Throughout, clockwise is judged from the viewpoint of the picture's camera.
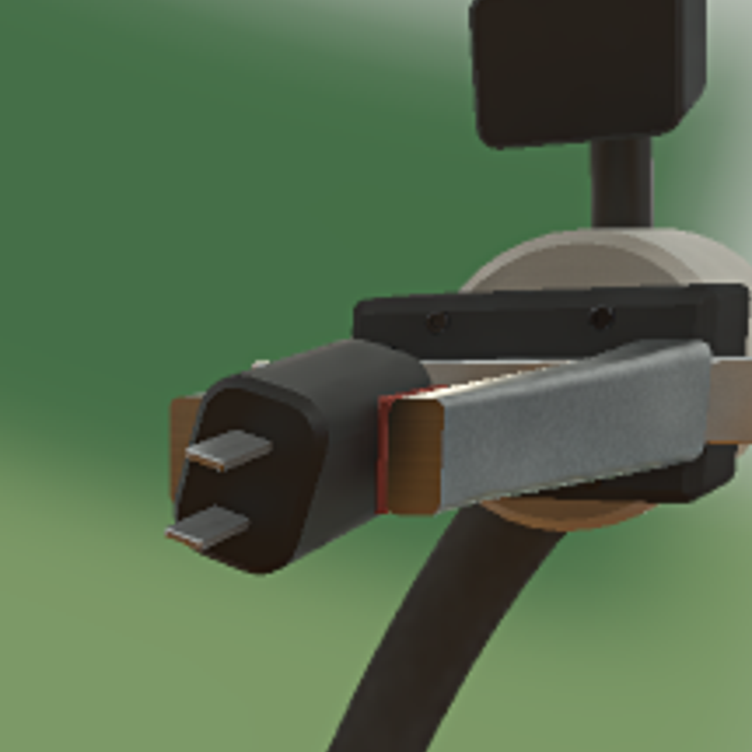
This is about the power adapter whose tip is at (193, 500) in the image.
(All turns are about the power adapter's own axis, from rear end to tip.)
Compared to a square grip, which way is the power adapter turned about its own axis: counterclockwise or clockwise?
clockwise
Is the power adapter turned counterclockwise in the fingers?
no
